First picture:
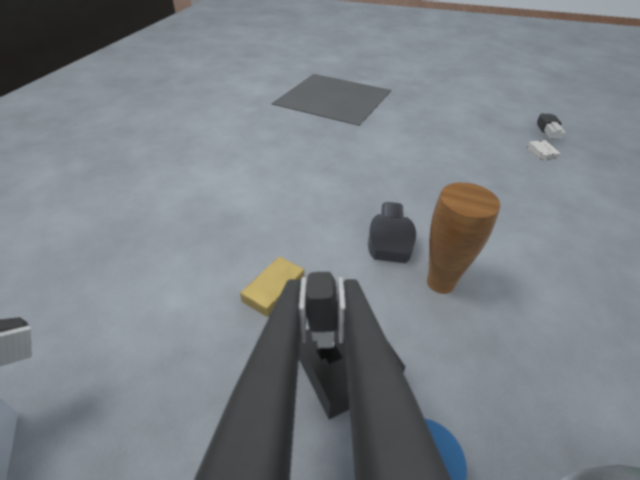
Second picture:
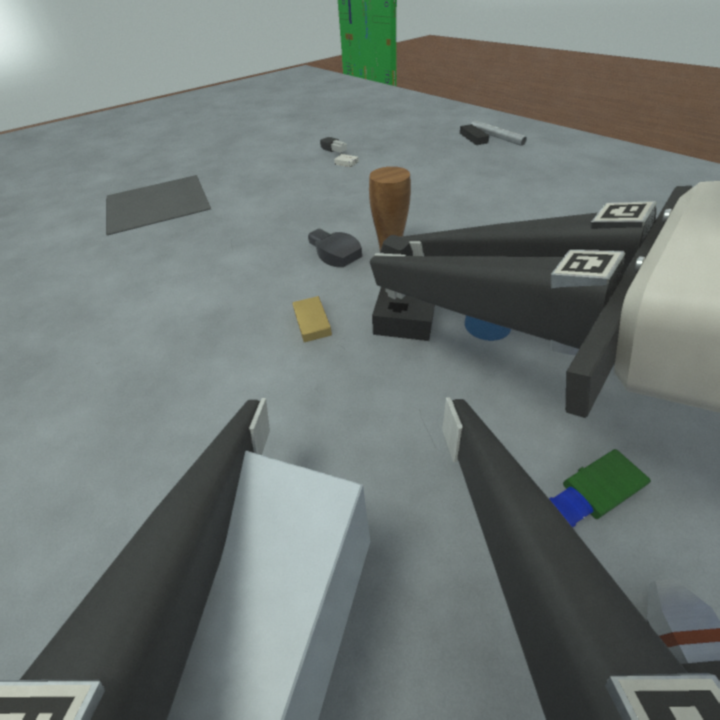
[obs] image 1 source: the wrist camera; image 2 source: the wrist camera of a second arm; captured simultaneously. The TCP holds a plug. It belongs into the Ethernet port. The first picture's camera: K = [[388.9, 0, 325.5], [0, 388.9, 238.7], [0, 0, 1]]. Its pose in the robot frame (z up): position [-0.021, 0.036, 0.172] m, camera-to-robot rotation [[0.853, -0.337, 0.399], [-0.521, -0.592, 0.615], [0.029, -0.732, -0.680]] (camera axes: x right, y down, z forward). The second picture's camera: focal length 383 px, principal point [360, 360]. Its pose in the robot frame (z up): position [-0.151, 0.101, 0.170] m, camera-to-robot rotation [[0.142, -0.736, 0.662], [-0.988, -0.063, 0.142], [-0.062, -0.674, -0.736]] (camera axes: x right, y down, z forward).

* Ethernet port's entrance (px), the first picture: [330, 350]
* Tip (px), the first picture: [325, 335]
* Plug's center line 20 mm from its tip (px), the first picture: [322, 308]
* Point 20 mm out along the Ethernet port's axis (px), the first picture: [331, 324]
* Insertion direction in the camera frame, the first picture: [-0.03, 0.73, 0.68]
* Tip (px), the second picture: [396, 292]
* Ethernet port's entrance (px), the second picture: [398, 306]
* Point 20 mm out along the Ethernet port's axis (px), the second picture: [398, 279]
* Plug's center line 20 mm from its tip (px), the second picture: [396, 265]
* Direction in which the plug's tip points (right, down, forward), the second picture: [0.08, 0.60, 0.80]
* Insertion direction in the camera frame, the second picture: [0.06, 0.67, 0.74]
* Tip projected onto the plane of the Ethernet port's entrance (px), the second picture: [396, 308]
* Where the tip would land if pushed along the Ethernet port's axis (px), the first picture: [325, 350]

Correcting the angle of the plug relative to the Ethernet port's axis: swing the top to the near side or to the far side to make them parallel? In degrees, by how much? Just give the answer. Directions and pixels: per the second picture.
Far side, 5.8°

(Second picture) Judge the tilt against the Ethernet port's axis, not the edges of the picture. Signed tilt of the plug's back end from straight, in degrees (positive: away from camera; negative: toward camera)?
-5.8°

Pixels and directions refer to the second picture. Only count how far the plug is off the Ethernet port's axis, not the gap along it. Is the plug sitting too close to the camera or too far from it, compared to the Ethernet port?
Too close

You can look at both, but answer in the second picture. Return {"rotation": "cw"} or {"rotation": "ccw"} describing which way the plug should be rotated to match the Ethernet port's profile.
{"rotation": "ccw"}

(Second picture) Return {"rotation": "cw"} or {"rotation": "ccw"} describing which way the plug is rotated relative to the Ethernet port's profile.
{"rotation": "cw"}
